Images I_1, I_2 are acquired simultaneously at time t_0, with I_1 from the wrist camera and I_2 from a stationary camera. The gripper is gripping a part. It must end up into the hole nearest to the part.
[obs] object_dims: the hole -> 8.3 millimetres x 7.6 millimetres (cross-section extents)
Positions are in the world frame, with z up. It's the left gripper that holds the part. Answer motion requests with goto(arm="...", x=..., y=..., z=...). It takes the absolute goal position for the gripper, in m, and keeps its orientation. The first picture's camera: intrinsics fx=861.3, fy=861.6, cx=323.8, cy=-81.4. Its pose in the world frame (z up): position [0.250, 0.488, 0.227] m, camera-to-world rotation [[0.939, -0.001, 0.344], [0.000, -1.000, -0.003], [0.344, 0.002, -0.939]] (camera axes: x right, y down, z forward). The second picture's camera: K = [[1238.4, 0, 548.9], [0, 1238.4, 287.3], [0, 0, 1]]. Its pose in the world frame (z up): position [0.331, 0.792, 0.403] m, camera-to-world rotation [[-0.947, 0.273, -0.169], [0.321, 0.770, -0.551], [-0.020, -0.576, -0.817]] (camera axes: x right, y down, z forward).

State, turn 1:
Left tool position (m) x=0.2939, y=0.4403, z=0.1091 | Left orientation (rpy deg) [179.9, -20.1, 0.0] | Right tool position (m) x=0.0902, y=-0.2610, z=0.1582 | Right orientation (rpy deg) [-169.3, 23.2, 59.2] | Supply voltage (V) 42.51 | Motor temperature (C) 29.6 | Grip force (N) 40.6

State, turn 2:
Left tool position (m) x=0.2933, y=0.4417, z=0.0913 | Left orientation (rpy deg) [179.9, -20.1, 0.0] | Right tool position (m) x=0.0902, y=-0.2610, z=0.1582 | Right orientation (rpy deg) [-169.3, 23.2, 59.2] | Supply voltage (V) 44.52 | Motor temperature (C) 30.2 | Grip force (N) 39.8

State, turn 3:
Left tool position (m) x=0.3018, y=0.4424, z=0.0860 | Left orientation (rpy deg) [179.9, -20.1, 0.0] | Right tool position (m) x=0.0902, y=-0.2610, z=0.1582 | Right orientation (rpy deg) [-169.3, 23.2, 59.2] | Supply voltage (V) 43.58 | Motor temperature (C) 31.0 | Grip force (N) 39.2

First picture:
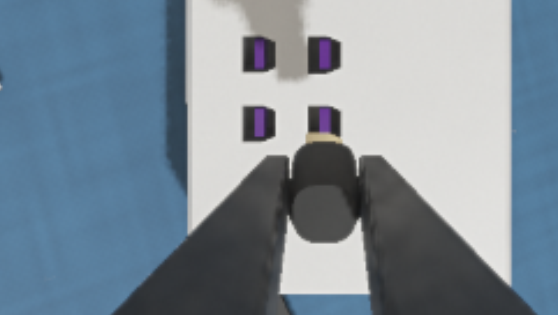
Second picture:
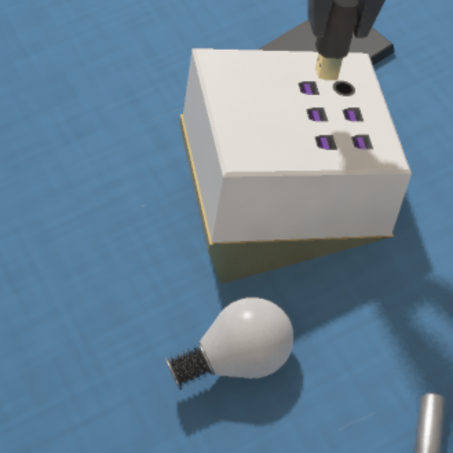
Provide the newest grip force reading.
39.2 N

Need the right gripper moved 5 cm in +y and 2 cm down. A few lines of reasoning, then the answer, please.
Now at x=0.0902, y=-0.2610, z=0.1582
Move by x=0.0000, y=0.0500, z=-0.0200
x: 0.0902 + 0.0000 = 0.0902
y: -0.2610 + 0.0500 = -0.2110
z: 0.1582 - 0.0200 = 0.1382
=> goto(arm="right", x=0.0902, y=-0.2110, z=0.1382)
